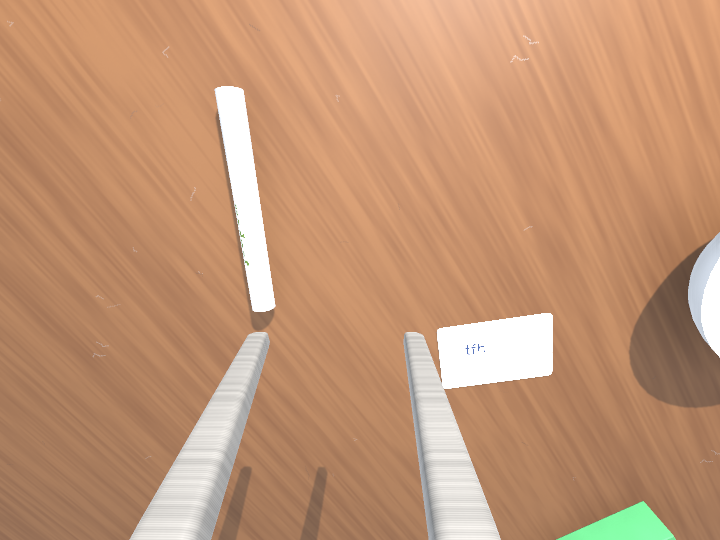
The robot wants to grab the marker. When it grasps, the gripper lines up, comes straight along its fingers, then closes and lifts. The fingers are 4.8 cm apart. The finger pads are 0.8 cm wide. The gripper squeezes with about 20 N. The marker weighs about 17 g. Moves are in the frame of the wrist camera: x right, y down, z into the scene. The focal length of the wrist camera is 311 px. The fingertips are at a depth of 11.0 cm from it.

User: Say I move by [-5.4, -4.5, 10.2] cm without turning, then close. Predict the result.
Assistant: It's held firmly, and lifts cleanly.

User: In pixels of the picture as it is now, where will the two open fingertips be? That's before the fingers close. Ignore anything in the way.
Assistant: [234, 239] and [304, 238]
